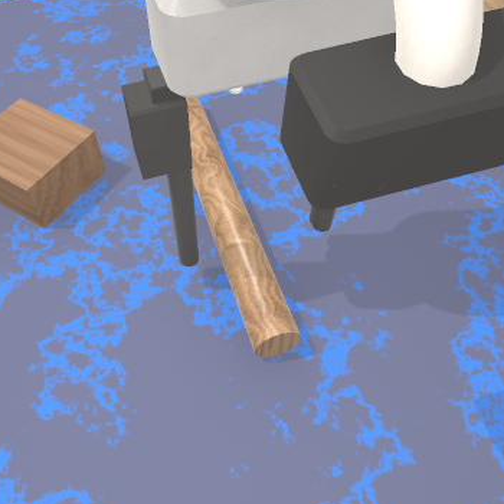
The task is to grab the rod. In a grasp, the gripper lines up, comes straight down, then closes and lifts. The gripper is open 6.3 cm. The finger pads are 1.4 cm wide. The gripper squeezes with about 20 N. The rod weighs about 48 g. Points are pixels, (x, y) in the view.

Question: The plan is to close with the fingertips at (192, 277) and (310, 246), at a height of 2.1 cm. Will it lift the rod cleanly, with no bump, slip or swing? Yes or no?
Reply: No
